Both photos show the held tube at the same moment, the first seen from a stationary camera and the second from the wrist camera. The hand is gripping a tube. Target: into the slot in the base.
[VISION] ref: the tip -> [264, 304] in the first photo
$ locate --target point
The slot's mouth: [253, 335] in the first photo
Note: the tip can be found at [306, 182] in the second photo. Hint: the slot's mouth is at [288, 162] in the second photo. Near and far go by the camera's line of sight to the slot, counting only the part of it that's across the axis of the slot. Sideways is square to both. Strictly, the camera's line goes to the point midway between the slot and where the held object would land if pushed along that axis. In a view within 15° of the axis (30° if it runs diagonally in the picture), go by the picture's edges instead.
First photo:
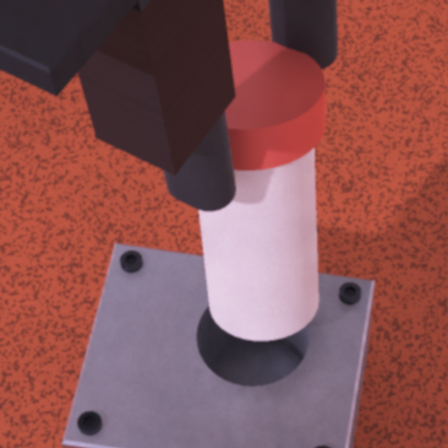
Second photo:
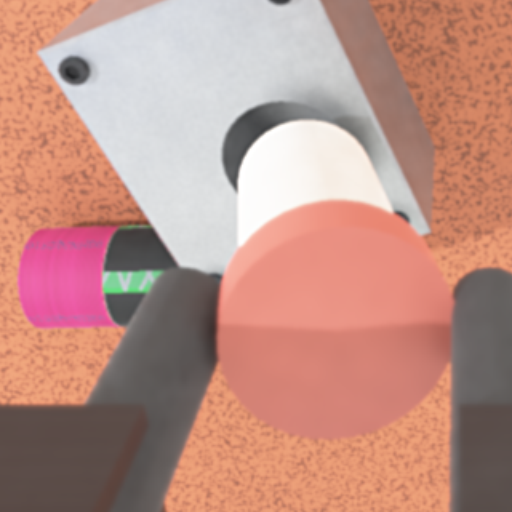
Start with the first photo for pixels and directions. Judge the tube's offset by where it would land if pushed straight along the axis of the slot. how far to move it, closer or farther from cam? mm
closer, 4 mm
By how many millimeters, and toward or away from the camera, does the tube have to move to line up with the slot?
4 mm toward the camera.
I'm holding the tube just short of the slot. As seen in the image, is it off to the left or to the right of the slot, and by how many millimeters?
To the right, 3 mm
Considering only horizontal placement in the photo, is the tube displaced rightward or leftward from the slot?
It's displaced rightward.
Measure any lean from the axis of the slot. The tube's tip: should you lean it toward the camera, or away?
away
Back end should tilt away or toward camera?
toward
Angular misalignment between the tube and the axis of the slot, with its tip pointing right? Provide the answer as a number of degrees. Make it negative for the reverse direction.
+1
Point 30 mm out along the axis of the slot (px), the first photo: [249, 271]
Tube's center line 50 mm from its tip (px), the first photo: [252, 133]
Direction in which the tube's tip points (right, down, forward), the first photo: [-0.01, 0.69, 0.72]
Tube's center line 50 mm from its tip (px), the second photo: [331, 295]
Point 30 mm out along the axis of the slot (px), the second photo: [259, 244]
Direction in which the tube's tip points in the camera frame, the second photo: [-0.23, -0.32, 0.92]
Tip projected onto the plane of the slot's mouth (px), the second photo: [312, 163]
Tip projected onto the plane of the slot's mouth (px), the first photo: [265, 320]
